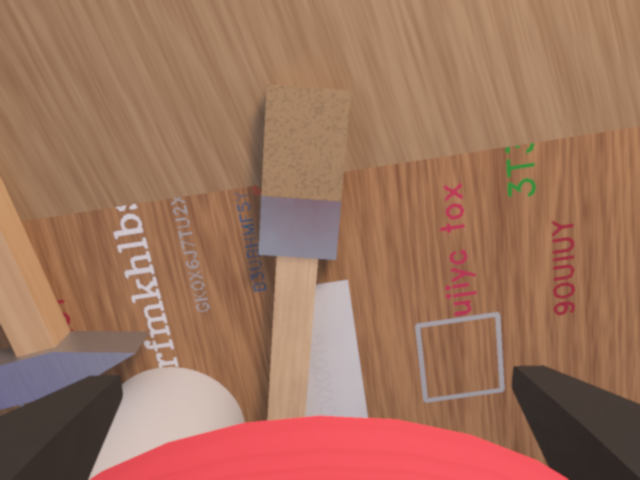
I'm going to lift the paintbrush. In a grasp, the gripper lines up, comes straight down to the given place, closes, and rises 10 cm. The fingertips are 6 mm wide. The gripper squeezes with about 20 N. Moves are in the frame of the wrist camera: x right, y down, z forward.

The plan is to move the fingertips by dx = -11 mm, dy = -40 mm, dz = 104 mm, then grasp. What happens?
It's held firmly, and lifts cleanly.
